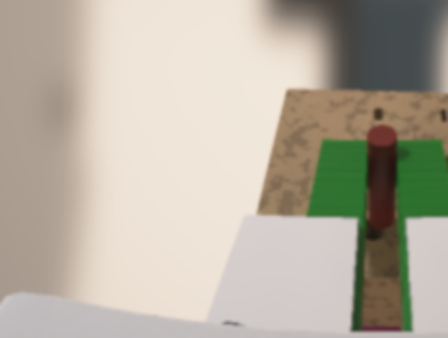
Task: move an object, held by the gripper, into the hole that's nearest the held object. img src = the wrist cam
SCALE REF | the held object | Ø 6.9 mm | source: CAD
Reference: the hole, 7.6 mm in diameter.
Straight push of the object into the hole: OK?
Not yet. Shift the object 2.4 mm left and 1.7 mm toward the camera. Then push it straight in.
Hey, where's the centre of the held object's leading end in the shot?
x=382, y=218
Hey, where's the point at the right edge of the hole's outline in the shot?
x=387, y=229
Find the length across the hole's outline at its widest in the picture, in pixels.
29
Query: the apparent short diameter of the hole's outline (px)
23
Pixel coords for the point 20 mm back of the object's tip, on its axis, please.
x=382, y=169
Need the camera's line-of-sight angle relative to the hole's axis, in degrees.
35
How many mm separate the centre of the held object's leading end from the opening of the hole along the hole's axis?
2.4 mm
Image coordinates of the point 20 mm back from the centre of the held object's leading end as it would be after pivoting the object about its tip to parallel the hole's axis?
x=383, y=169
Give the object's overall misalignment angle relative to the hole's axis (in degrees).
1
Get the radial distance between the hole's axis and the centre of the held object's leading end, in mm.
3.0
